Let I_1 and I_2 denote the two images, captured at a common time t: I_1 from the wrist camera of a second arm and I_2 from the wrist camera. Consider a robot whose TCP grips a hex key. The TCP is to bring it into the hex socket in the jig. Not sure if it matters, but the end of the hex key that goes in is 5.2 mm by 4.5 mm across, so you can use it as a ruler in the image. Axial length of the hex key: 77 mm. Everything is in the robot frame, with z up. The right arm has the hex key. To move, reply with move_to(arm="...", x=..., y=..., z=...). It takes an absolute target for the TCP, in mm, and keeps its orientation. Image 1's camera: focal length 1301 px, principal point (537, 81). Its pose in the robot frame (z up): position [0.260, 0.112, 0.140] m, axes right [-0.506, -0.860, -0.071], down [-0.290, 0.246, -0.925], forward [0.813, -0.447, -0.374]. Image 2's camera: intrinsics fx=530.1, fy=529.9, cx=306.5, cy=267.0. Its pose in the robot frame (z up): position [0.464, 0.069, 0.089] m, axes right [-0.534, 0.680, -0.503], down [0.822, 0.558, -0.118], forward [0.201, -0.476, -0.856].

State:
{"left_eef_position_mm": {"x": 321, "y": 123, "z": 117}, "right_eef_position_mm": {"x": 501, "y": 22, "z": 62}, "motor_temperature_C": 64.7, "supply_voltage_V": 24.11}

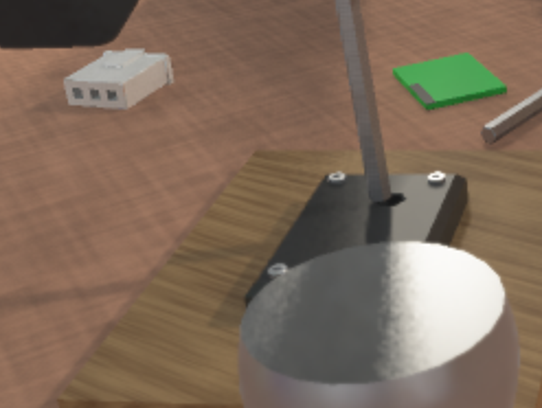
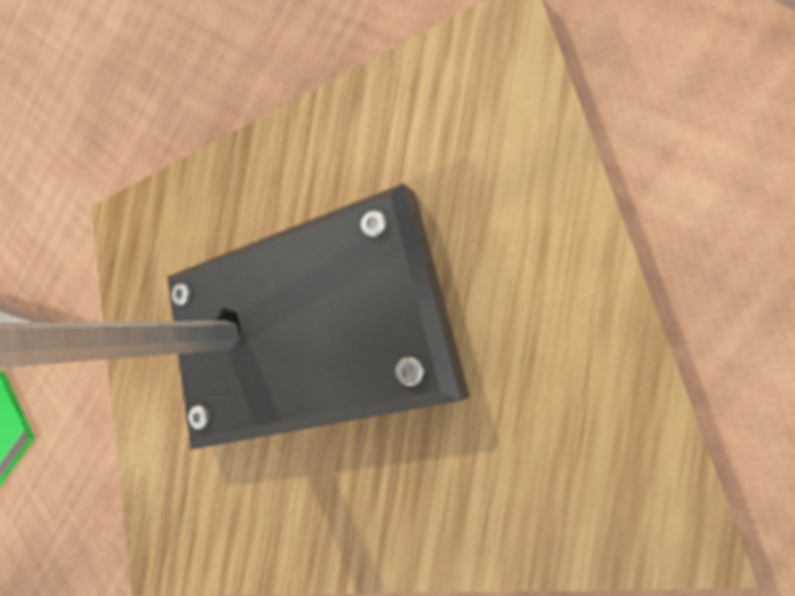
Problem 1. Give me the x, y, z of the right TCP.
{"x": 501, "y": 22, "z": 62}

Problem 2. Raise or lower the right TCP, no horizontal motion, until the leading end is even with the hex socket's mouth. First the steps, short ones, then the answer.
Now at {"x": 501, "y": 22, "z": 62}
Move by {"x": 0, "y": 0, "z": -1}
x: 501 + 0 = 501
y: 22 + 0 = 22
z: 62 - 1 = 61
Answer: move_to(arm="right", x=501, y=22, z=61)
